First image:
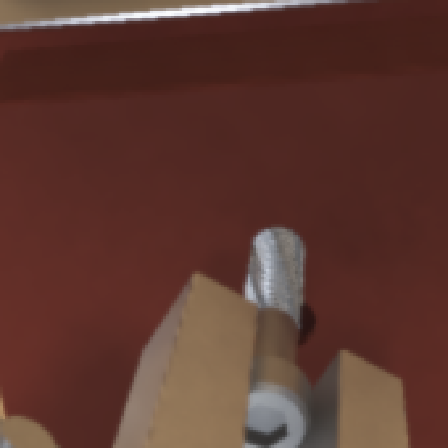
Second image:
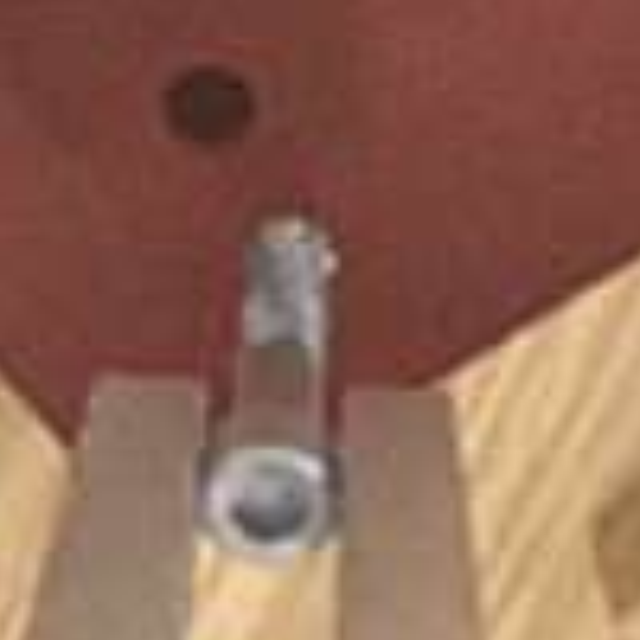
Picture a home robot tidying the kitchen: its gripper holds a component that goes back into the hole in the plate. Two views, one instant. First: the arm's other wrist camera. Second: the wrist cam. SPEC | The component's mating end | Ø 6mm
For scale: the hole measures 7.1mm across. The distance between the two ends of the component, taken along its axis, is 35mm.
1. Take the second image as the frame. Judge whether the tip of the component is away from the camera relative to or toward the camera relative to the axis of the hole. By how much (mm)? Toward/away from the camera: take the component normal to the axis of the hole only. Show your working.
The second image: tip at x=289, y=252, hole at x=208, y=109
The first image: tip at x=277, y=249, hole at x=285, y=322
Let g be the gap along the axis, d the offset away from the second image's camera, and s the offset to the right in the second image
s ≈ 6.1 mm
In the second image it looks 10.5 mm out along the axis: 0.42 g + 0.91 d - 0.03 s = 10.5
In the first image it looks -7.8 mm out along the axis: 0.51 g - 0.81 d - 0.3 s = -7.8
Solving: g = 4.0 mm, d = 9.9 mm
Answer: away, 9.9 mm
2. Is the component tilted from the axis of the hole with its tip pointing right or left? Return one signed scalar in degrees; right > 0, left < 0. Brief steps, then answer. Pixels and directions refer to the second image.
Tip at x=289, y=252
30 mm back along its center line: x=271, y=468
If it were straight, that would be at x=294, y=463
The difference has a component of 22.5 px left
At about 15.21 px/mm, that's 22.5 / 15.21 = 1.5 mm
Its tail end leans asin(1.5 / 30) = 3° that way, so its tip points right
Answer: 3
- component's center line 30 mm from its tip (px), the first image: x=265, y=396
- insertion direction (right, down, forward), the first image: [0.07, -0.52, 0.85]
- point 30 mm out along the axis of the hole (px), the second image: x=201, y=300
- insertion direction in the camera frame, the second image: [-0.03, -0.52, 0.86]
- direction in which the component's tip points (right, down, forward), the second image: [0.02, -0.53, 0.85]
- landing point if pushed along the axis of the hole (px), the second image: x=289, y=228
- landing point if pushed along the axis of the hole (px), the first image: x=281, y=232
